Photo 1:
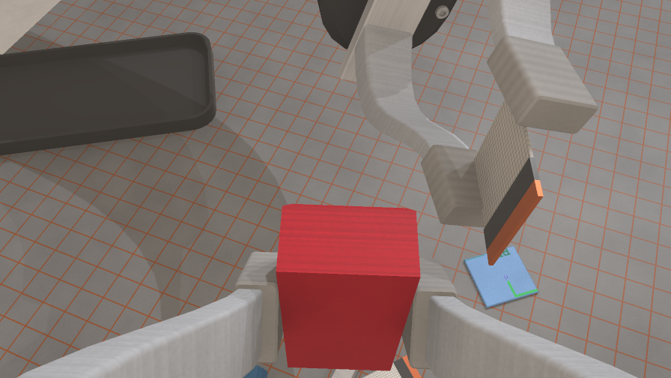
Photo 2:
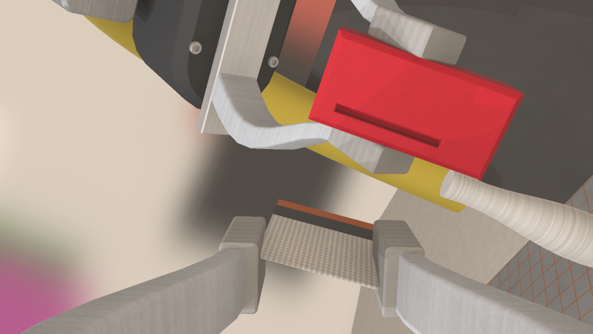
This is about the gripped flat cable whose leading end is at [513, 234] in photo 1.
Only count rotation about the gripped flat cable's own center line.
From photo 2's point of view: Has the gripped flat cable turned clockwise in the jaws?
yes
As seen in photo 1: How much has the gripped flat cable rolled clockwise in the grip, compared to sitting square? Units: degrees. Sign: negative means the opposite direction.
-12
